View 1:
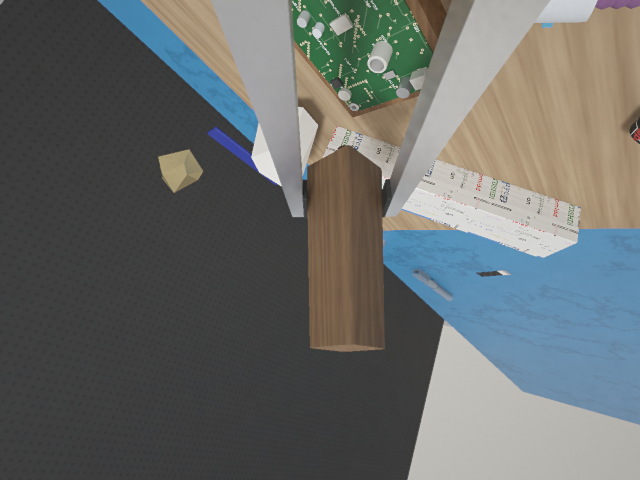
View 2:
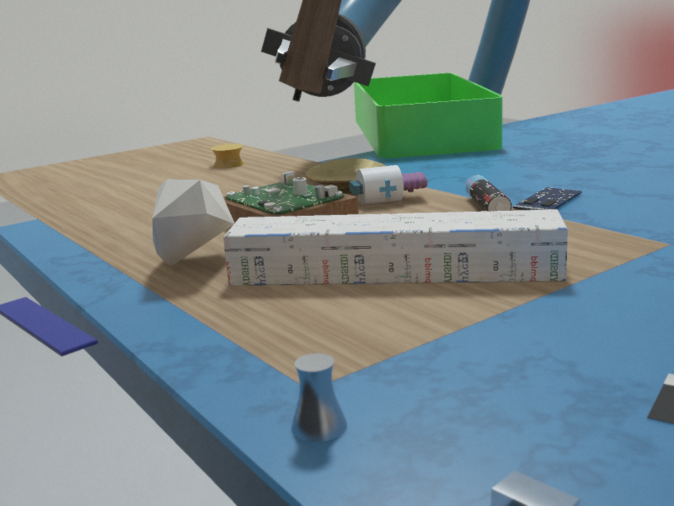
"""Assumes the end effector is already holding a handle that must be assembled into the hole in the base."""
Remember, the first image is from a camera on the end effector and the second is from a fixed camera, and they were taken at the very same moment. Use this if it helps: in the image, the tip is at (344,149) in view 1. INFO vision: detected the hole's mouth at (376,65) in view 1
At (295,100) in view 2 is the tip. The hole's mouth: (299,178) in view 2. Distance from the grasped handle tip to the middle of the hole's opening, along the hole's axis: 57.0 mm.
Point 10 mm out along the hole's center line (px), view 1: (371,79)
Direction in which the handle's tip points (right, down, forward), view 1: [0.01, -0.92, 0.38]
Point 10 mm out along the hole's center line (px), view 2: (298,165)
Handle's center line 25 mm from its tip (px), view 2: (304,66)
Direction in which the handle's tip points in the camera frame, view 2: [-0.27, 0.91, 0.30]
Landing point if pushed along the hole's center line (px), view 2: (301,177)
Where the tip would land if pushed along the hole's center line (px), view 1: (380,56)
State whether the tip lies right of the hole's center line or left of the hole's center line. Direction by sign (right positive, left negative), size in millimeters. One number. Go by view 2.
2
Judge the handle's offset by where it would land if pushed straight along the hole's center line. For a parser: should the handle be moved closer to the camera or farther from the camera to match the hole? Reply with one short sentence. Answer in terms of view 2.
It should be moved closer to the camera.
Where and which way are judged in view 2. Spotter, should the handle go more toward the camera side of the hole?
Yes
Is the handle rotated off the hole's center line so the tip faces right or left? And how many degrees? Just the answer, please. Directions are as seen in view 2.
19° left
